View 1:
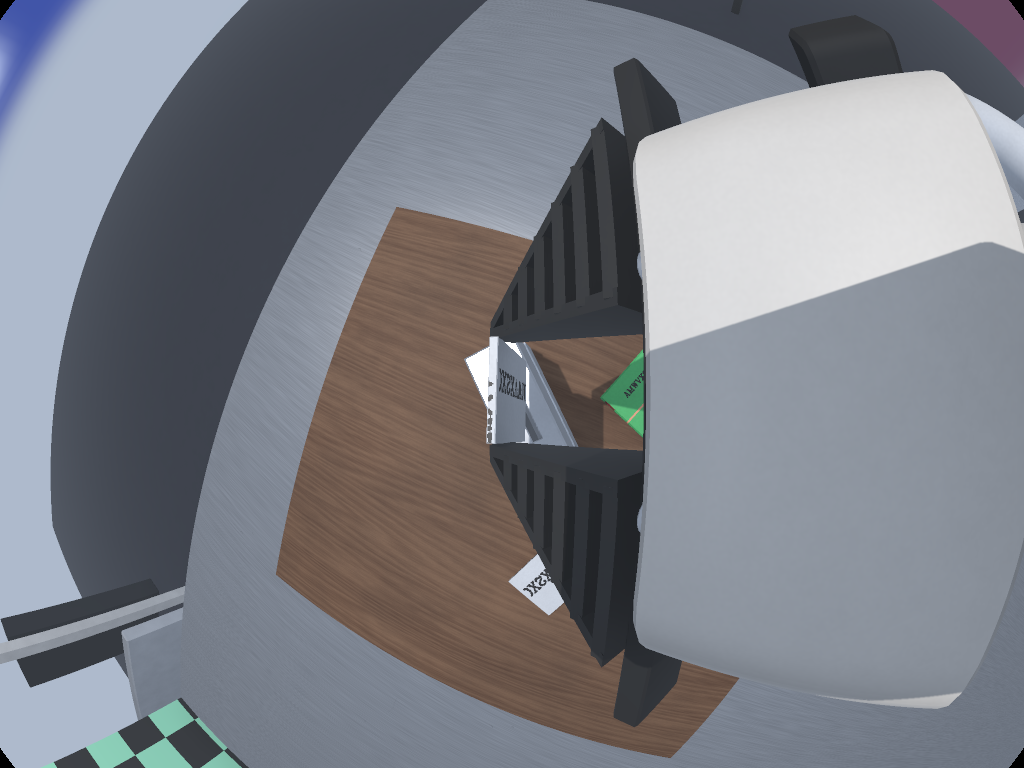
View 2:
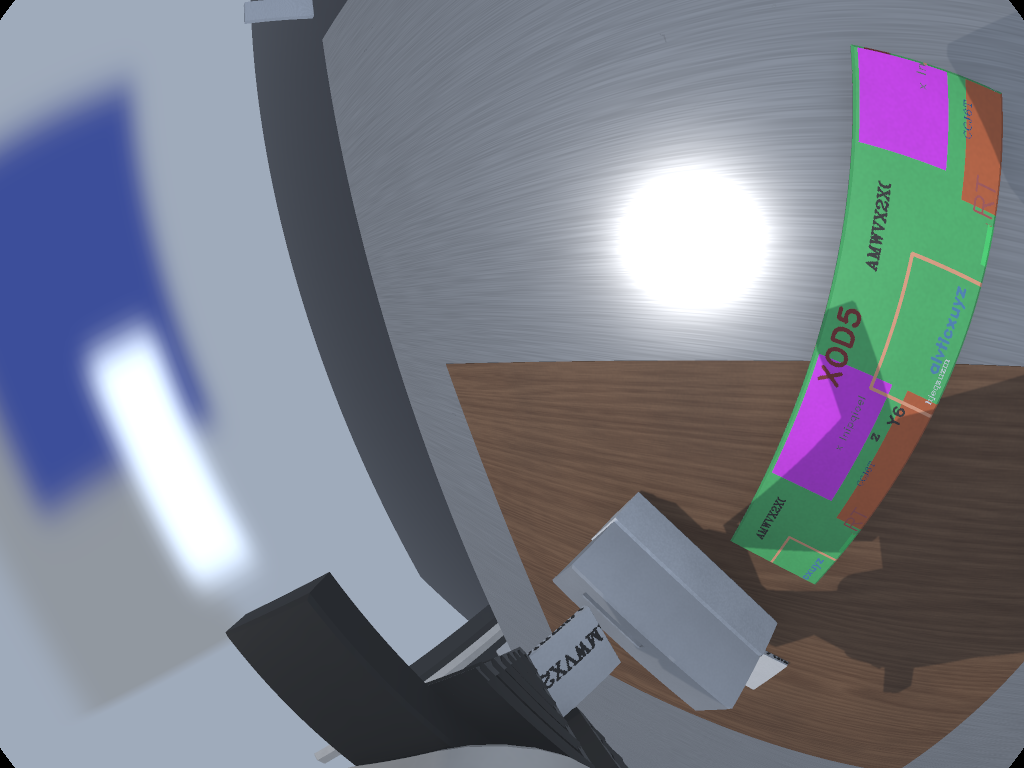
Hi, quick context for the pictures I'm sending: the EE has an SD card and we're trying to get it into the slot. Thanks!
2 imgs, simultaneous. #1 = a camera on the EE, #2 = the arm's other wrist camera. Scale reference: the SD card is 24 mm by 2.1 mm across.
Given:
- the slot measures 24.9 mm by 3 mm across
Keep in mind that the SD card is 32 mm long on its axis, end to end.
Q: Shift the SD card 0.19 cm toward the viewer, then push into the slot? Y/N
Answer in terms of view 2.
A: No. That move goes the wrong way. Swing the SD card's rear end 4° to the right, pivoting on its leading end. Twist it 26° anticlockwise, as seen from its rear end. Shift the SD card 0.19 cm away from the viewer. Then guide it straight in.
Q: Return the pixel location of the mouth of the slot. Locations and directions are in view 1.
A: [520, 404]
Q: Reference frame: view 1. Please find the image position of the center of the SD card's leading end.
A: [522, 401]
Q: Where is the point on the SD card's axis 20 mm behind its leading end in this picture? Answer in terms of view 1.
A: [505, 394]
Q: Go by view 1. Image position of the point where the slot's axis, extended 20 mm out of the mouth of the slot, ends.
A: [506, 403]
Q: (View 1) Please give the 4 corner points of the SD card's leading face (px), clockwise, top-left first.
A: [519, 361], [526, 361], [525, 441], [518, 441]
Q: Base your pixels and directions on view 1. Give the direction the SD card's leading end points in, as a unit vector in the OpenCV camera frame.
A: [0.24, 0.13, 0.96]
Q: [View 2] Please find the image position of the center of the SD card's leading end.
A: [603, 634]
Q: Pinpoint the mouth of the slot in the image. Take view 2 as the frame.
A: [613, 621]
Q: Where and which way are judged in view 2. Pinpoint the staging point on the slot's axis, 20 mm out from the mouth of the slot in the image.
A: [568, 670]
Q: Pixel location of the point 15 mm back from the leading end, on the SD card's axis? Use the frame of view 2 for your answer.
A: [566, 669]
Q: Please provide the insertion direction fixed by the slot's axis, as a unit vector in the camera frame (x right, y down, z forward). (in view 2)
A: [0.71, -0.41, 0.58]
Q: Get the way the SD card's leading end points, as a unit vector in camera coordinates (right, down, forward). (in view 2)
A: [0.75, -0.36, 0.55]
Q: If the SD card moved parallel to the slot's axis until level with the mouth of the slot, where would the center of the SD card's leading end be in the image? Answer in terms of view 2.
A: [615, 620]
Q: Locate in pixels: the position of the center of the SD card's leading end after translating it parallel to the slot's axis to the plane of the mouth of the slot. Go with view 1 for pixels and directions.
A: [525, 401]
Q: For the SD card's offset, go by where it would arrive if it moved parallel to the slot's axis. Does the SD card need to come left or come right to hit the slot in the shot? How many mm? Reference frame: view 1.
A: Left, 1.7 mm
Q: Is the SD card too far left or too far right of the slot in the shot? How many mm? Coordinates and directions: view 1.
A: Right, 1.7 mm
